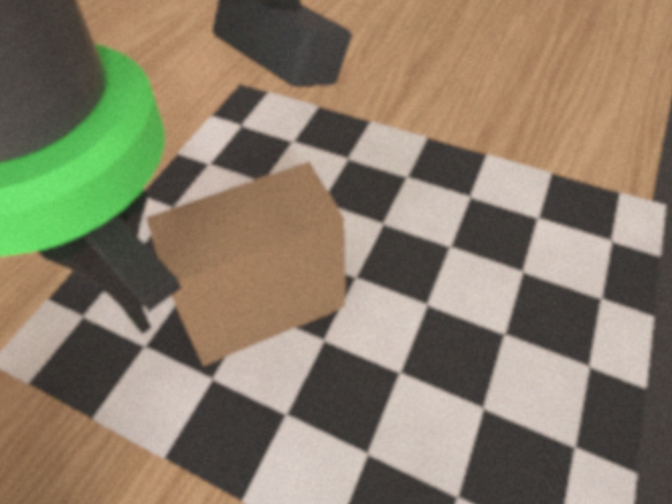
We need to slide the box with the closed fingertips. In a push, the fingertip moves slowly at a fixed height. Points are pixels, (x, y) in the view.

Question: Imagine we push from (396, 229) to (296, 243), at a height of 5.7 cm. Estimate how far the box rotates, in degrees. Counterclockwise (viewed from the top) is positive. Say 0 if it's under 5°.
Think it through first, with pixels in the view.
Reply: In the view, it goes mostly left.
The center of mass is at (255, 266). Projected to the push's height, it's at (251, 250).
The push's line passes through the center of mass.
Pushing left, through the center of mass, slides it with almost no turn.
Answer: 0
